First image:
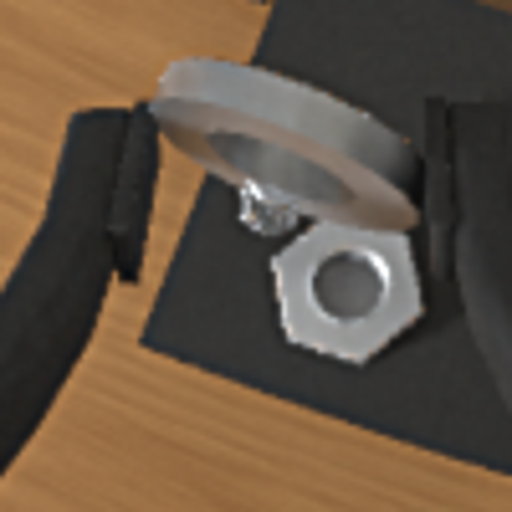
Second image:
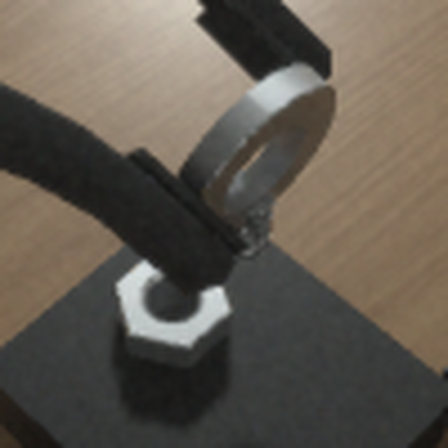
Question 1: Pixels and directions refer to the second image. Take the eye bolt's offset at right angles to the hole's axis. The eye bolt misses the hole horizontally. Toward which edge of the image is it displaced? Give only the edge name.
right
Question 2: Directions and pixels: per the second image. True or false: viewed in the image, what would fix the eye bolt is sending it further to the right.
False
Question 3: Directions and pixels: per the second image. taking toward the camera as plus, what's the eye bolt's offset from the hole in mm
-4.9 mm
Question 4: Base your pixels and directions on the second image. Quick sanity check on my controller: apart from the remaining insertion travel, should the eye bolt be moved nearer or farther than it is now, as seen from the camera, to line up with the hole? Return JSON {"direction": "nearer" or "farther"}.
{"direction": "nearer"}
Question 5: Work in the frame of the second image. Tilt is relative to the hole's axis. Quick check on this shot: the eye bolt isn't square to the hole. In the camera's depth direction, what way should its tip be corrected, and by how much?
Toward the camera, 8°
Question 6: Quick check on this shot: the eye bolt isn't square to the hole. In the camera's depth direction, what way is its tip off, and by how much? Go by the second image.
Away from the camera, 8°
